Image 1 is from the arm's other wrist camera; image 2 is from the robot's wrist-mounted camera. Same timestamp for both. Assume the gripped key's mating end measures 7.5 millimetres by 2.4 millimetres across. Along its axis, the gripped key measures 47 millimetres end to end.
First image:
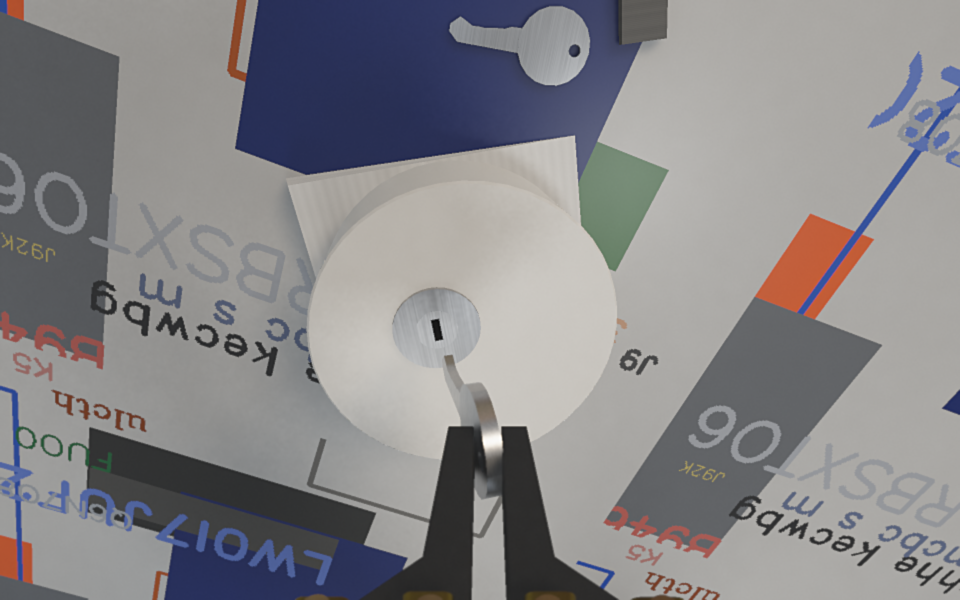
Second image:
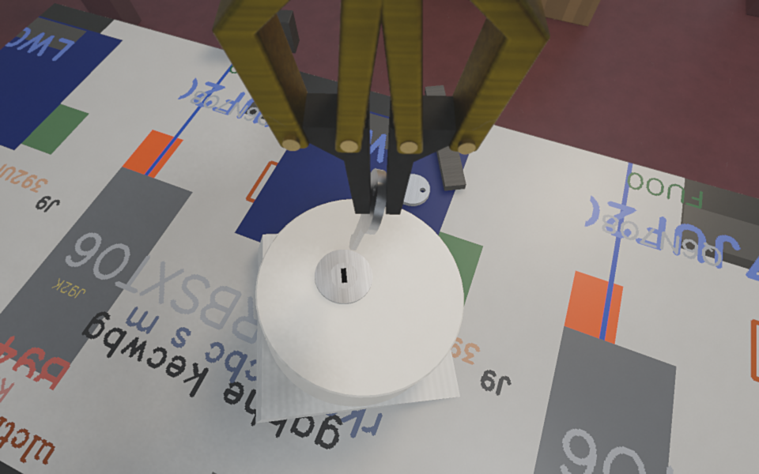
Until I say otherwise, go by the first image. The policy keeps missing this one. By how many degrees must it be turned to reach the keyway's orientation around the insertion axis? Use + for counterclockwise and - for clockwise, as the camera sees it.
7.7°
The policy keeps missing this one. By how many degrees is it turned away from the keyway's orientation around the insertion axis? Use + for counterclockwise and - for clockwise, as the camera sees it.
-7.7°
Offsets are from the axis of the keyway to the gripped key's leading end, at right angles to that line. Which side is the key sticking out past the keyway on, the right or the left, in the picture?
right
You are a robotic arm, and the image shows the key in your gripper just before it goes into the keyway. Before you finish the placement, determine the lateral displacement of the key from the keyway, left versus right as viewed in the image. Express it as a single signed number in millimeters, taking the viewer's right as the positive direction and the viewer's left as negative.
+2 mm
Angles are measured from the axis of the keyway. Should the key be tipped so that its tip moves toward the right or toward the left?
Its tip should move toward the right.
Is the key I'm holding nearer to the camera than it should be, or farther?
It's nearer than it should be.
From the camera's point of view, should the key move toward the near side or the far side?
Toward the far side.
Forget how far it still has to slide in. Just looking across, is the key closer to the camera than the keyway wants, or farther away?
closer
